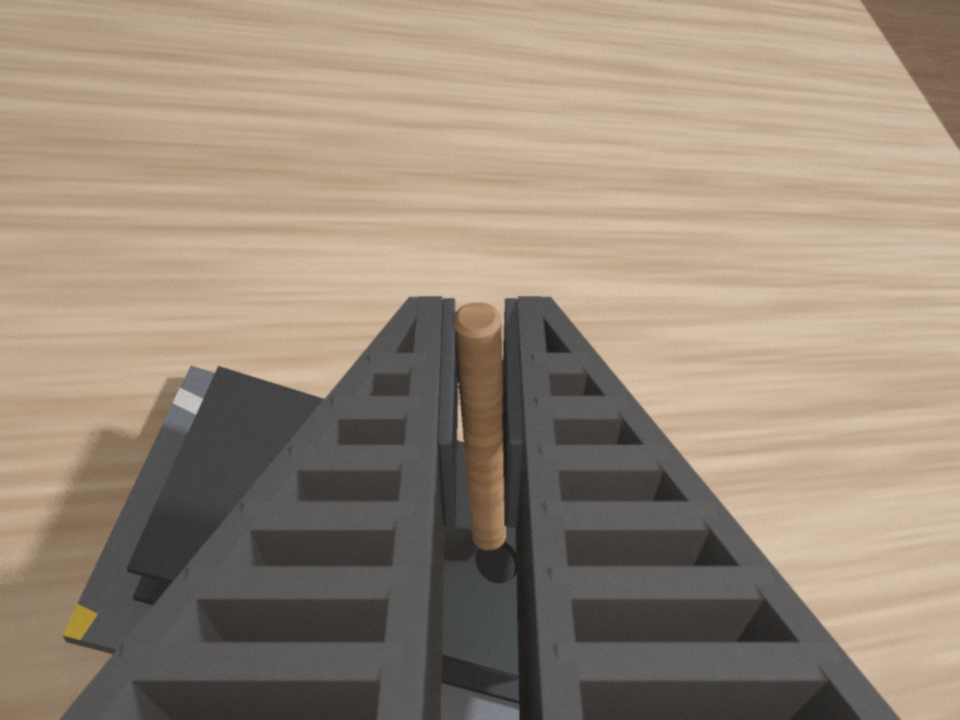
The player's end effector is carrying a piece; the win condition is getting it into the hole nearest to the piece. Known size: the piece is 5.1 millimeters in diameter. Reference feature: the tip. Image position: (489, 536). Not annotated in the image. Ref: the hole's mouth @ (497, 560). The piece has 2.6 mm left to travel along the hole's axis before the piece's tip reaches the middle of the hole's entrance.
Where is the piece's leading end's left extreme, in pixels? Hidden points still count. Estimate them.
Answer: (476, 537)
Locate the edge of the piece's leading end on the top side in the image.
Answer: (488, 524)
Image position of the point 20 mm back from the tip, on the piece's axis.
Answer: (485, 464)
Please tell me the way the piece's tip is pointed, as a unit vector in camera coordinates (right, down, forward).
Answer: [0.03, 0.64, 0.77]
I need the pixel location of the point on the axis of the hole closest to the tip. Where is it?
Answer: (502, 555)
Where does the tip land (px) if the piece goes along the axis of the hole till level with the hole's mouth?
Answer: (484, 542)
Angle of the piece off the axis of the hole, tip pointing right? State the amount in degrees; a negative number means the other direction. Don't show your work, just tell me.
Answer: 18
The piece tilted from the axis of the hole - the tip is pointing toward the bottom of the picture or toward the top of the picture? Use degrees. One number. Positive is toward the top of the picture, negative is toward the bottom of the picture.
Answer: -7
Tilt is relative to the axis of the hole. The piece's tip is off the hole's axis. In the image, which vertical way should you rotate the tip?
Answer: Up
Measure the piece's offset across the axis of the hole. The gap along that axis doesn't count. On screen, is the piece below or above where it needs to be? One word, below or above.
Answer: above
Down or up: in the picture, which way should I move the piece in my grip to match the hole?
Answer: down
